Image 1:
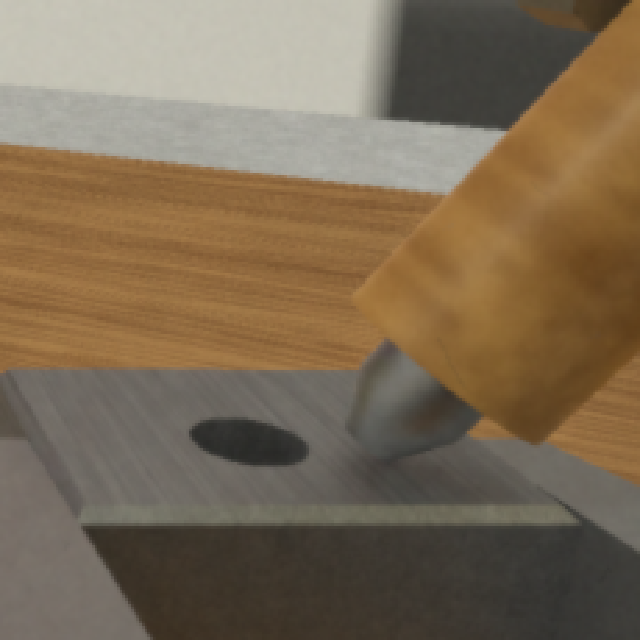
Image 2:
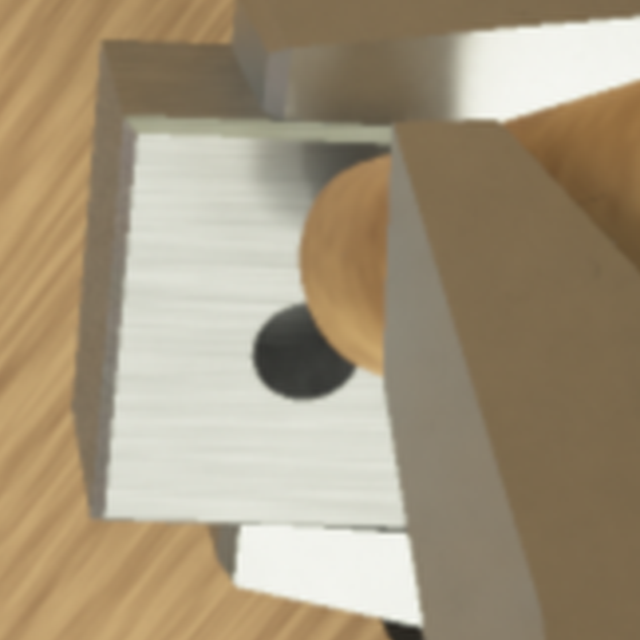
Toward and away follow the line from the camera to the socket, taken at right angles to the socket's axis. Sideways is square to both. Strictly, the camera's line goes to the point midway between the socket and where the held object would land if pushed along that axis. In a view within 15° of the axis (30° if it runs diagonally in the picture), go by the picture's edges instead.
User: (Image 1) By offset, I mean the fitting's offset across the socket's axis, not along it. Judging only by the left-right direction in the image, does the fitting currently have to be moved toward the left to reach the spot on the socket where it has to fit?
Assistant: Yes
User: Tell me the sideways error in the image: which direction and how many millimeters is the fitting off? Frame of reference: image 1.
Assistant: Right, 8 mm
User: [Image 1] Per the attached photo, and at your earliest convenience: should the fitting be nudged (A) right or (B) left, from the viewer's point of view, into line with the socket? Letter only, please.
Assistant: B
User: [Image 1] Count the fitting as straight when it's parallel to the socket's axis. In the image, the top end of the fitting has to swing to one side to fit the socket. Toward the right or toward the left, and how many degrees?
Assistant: Toward the left, 33°
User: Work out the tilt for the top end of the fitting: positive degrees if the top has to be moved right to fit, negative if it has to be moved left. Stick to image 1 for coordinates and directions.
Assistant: -33°
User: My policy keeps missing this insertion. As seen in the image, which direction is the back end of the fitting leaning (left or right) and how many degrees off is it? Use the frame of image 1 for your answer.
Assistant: Right, 33 degrees
